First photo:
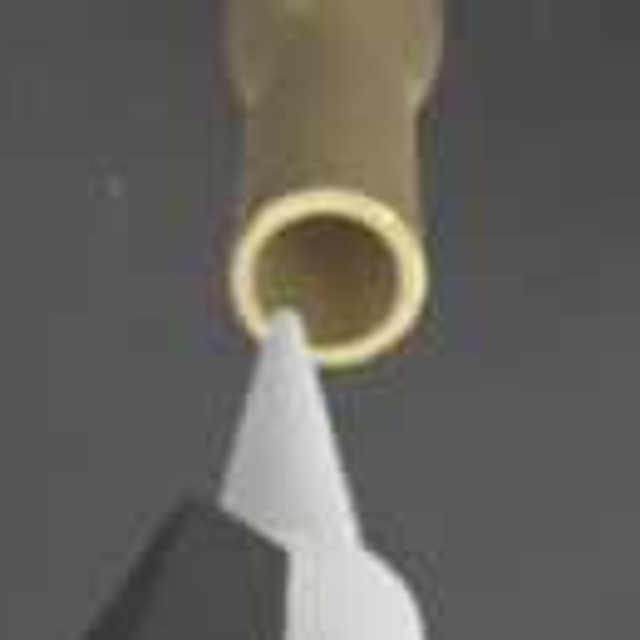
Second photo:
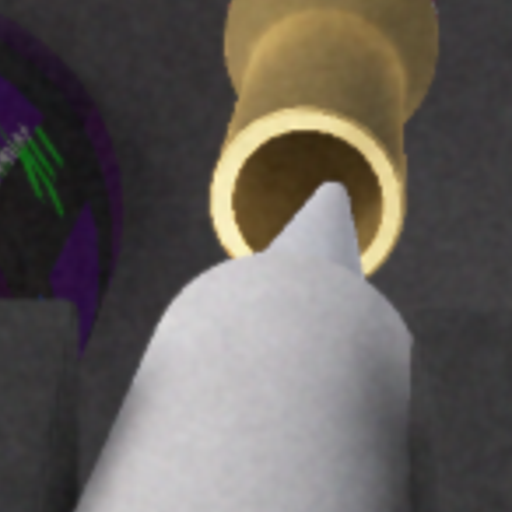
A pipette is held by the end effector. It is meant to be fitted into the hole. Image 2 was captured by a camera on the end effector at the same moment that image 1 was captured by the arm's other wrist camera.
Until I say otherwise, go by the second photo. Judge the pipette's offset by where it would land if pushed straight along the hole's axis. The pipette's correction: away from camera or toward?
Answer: Away from the camera.
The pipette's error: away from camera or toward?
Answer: Toward the camera.
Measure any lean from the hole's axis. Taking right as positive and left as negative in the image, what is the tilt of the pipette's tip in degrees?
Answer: 2°
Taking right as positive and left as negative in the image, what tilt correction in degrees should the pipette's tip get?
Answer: -2°
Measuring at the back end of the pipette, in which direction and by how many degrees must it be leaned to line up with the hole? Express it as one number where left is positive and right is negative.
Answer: -2°
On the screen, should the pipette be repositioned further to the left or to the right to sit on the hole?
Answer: It should be repositioned further to the left.
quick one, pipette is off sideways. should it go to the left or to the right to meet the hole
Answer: to the left
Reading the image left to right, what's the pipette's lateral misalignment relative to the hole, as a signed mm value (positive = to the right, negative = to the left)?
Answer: +2 mm
